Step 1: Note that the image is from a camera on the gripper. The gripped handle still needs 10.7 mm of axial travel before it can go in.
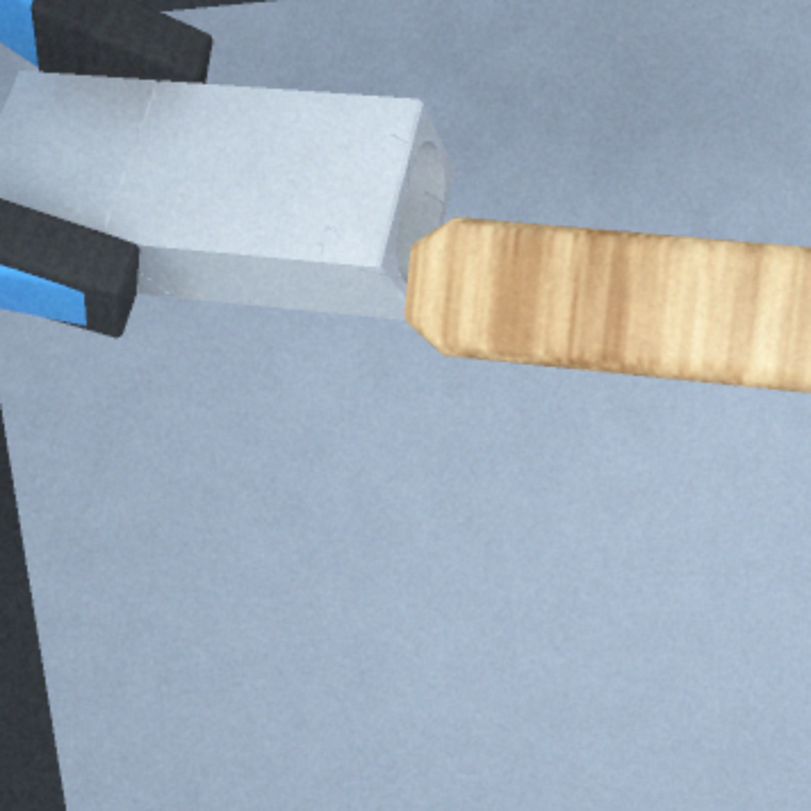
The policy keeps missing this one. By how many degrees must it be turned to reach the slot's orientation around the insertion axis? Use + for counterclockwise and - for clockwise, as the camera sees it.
-18°
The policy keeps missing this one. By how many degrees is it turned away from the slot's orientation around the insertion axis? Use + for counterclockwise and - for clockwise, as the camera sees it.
18°
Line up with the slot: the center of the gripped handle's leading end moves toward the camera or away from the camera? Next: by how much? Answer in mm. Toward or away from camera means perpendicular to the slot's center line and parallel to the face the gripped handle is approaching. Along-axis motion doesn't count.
Away, 27 mm
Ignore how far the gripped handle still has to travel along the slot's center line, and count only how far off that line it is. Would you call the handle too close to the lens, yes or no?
Yes
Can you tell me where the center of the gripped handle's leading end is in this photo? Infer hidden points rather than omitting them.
[413, 283]
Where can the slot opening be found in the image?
[421, 214]
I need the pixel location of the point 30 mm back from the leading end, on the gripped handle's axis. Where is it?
[703, 310]
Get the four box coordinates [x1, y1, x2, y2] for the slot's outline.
[395, 140, 445, 287]
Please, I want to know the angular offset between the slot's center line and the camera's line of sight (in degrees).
67°
